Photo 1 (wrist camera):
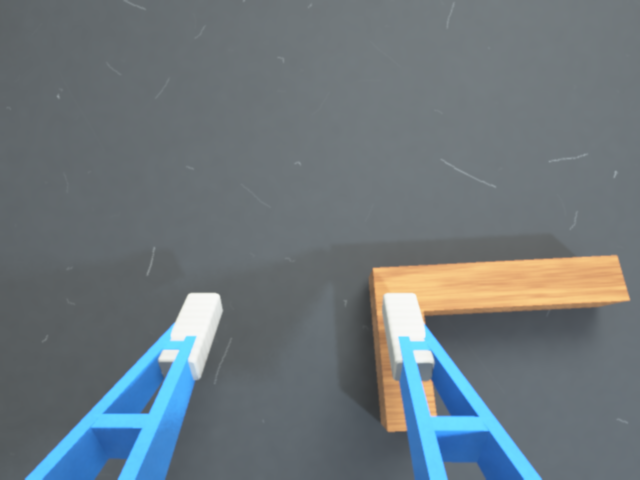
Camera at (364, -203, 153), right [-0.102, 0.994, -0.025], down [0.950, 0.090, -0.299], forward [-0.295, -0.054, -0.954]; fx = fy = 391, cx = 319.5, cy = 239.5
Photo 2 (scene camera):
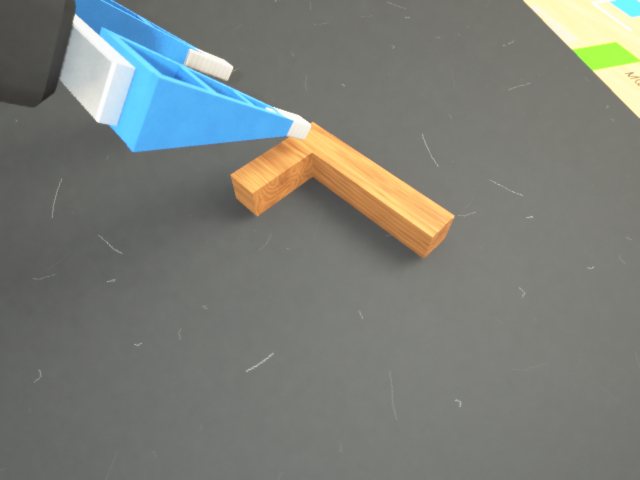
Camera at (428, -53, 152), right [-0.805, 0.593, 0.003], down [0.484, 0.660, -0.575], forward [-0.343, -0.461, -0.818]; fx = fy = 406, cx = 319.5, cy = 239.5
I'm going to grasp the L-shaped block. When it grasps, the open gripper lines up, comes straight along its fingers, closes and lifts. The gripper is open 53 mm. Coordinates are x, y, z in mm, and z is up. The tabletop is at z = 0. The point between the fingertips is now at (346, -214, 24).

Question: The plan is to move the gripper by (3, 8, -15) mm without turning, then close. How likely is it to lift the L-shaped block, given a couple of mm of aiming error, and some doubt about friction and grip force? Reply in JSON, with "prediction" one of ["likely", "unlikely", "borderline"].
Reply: {"prediction": "unlikely"}

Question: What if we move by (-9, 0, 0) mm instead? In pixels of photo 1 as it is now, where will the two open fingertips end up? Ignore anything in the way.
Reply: (226, 276) and (383, 276)
